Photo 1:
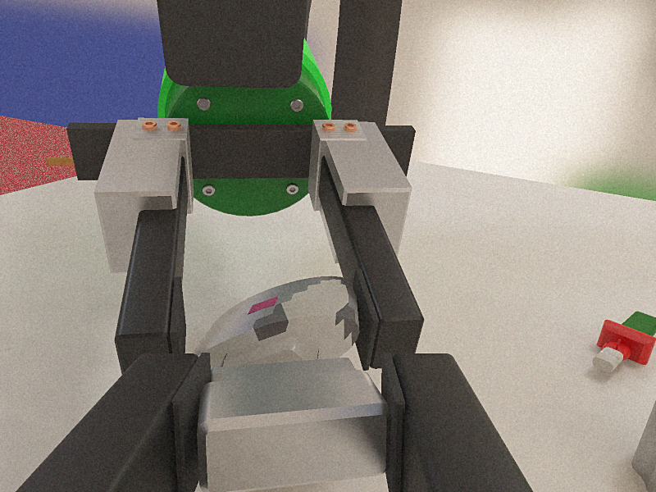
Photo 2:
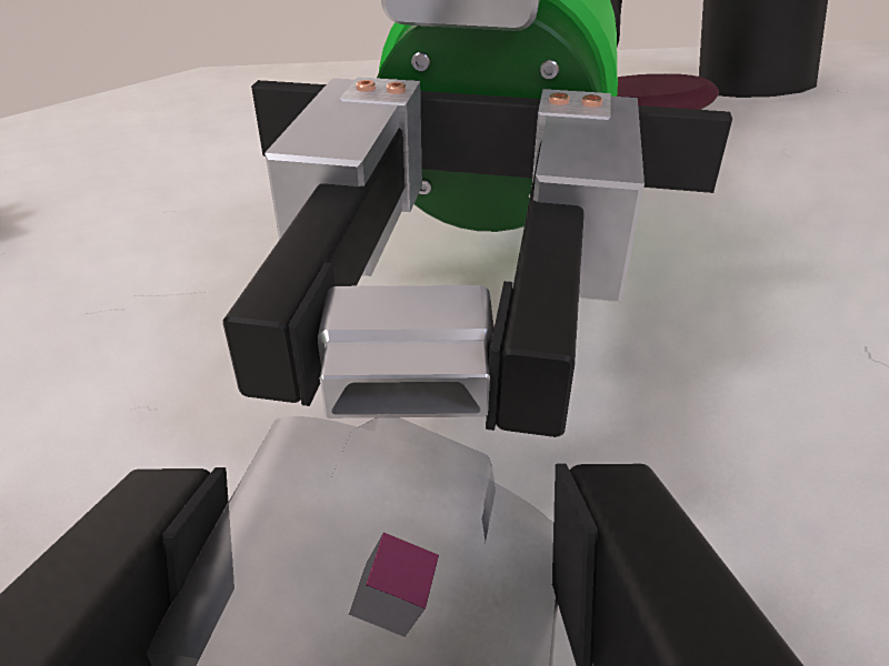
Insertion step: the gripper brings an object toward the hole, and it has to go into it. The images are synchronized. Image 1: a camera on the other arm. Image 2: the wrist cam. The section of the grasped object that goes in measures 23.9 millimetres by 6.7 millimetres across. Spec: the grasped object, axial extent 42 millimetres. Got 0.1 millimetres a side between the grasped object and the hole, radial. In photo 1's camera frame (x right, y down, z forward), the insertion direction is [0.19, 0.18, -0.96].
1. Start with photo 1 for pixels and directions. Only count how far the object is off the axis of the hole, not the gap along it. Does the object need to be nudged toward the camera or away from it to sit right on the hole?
Toward it

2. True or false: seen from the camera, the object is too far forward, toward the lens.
False

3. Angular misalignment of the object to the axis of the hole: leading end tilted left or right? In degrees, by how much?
Left, 13°

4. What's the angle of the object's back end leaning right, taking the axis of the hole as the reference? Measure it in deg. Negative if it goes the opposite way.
+13

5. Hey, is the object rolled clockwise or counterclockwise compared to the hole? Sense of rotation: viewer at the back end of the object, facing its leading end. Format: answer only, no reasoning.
Clockwise
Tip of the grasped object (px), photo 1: [258, 374]
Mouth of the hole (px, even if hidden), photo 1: [282, 384]
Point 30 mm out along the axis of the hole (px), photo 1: [269, 332]
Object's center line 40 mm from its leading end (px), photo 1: [280, 314]
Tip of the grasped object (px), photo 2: [431, 446]
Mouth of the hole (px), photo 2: [405, 398]
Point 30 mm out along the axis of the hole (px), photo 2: [399, 561]
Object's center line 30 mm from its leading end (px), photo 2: [375, 628]
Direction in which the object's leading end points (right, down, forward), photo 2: [0.20, -0.60, 0.77]
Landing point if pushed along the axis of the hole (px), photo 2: [431, 405]
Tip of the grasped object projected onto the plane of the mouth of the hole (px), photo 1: [261, 393]
